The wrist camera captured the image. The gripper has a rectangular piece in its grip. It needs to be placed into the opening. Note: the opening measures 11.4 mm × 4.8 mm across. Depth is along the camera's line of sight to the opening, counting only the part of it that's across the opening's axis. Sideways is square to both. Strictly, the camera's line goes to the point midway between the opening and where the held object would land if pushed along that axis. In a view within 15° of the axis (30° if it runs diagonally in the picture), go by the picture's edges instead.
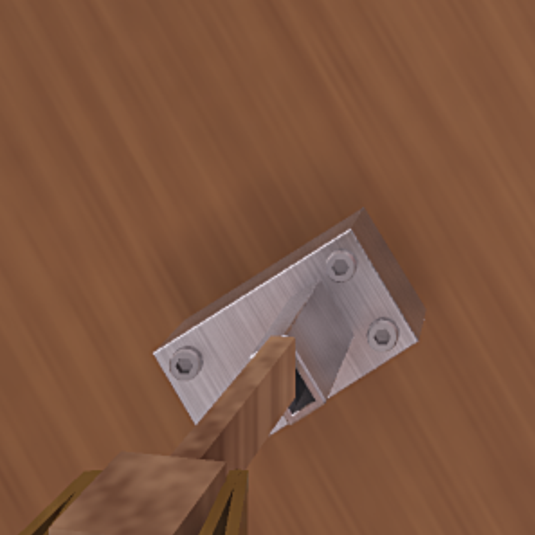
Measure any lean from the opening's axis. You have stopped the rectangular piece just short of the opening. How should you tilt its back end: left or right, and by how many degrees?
Right, 5°
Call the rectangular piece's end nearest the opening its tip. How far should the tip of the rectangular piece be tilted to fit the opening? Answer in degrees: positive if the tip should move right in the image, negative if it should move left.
-5°
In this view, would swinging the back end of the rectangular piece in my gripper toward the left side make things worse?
Yes
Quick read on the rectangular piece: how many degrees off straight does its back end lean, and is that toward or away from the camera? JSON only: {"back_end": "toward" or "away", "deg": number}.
{"back_end": "away", "deg": 8}
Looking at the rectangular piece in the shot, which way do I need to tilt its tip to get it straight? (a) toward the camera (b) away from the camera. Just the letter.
b
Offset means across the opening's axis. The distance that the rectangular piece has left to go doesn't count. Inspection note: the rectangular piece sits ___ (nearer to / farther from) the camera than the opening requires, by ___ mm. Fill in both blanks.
Nearer to, 2.5 mm
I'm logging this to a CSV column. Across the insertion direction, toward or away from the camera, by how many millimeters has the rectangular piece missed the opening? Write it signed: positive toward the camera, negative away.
2.5
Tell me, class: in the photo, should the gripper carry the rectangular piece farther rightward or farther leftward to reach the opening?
It should carry it farther rightward.
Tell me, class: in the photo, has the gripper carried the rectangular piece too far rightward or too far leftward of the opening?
It has carried it too far leftward.
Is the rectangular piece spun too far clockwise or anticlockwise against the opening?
clockwise
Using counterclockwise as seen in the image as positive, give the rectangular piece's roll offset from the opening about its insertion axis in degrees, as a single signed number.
-33
